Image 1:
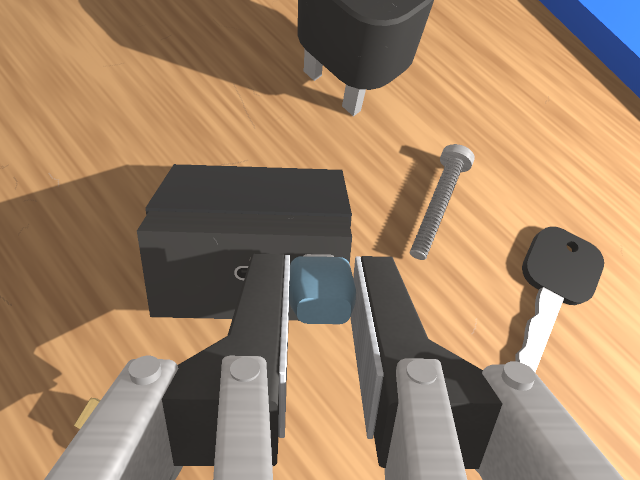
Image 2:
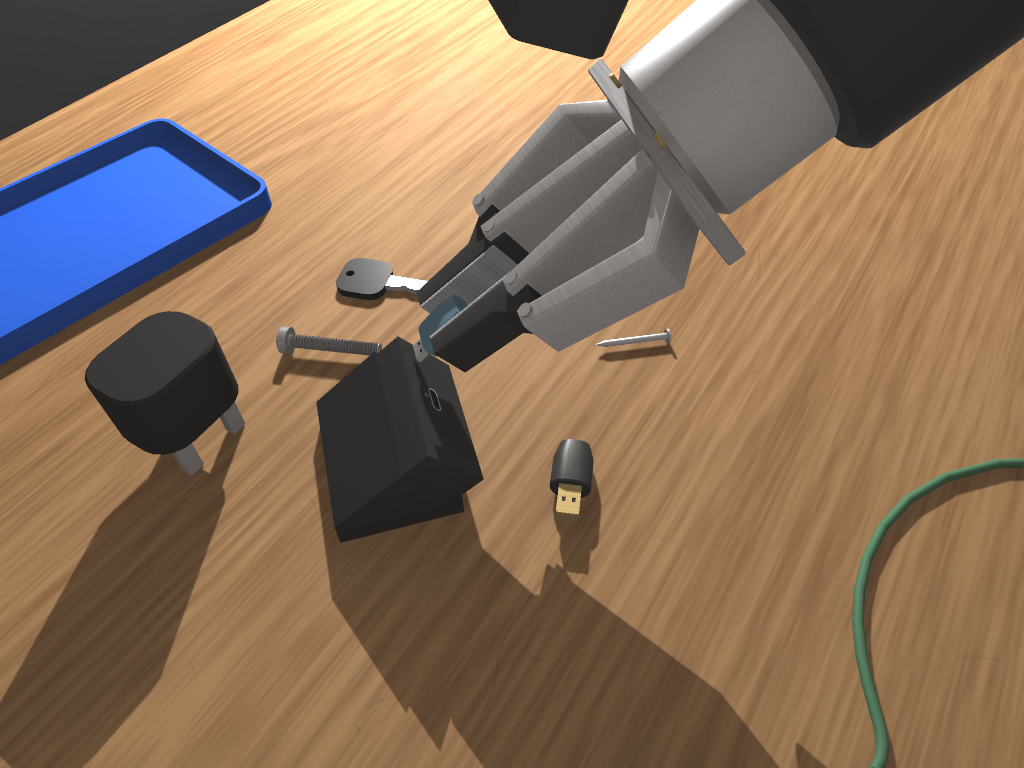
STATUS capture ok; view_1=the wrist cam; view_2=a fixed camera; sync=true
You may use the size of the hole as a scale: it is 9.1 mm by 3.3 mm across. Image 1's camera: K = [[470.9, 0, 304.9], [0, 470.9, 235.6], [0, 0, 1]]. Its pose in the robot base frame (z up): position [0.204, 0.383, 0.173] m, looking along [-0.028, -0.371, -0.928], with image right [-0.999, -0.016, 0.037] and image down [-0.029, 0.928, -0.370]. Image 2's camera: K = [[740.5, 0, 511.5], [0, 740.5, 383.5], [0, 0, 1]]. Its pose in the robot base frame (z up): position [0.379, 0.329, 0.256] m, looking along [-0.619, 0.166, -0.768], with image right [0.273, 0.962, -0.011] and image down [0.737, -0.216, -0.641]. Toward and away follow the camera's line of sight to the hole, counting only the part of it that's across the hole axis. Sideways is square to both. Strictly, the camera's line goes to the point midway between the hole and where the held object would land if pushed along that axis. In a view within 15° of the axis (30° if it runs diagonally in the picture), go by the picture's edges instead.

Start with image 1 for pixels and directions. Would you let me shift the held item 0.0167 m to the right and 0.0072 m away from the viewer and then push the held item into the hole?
No. That move goes the wrong way. Tilt the held item's tail end 7 degrees away from the viewer, pivoting on its leading end. Move the held item 0.0167 m to the left and 0.0072 m away from the viewer. Then push it straight in.
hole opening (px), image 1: (253, 273)
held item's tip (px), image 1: (318, 258)
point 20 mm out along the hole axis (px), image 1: (246, 322)
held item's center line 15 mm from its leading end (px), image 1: (321, 286)
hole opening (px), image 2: (434, 399)
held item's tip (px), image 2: (417, 354)
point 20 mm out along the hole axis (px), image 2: (475, 366)
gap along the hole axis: 0.0025 m
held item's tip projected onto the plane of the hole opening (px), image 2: (412, 358)
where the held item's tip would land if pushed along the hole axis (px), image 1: (318, 253)

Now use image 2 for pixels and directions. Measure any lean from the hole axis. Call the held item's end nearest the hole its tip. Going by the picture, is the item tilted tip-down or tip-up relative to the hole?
tip-down
